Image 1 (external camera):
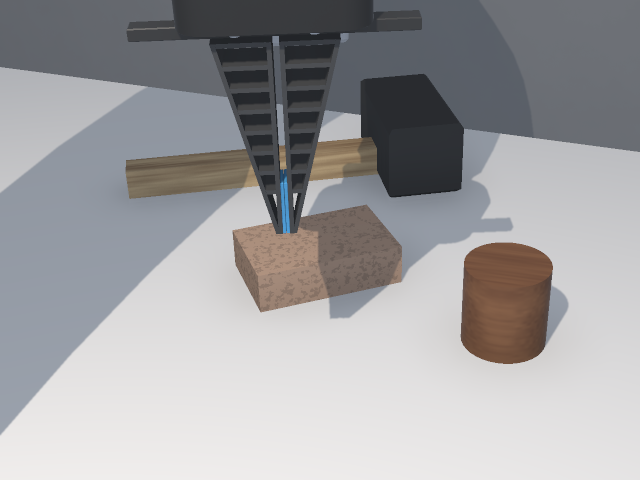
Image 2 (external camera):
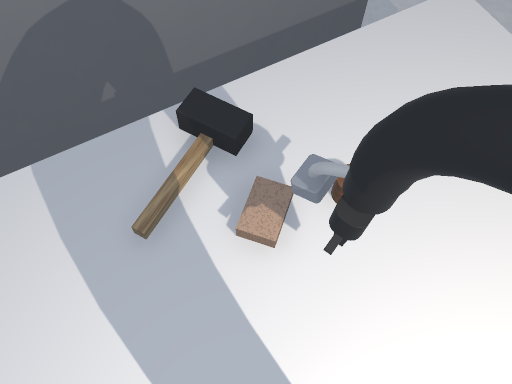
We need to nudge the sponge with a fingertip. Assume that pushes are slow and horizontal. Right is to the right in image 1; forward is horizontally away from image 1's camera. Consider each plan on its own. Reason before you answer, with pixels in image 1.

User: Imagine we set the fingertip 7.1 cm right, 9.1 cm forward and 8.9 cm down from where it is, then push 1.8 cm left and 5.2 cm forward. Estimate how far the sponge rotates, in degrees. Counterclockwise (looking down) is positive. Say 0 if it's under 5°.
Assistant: Center of mass: (316, 255)
Path: (412, 277) to (379, 236)
Looking along the push, its line passes 4.6 cm right of the center of mass.
Pushing on the right turns it counterclockwise.
Answer: 33

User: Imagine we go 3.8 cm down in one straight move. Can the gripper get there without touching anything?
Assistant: Path of the gripper's tip: (286, 225) to (290, 290)
Height above the table: 10.3 cm to 6.5 cm
Nothing is in the way.
Answer: Yes.
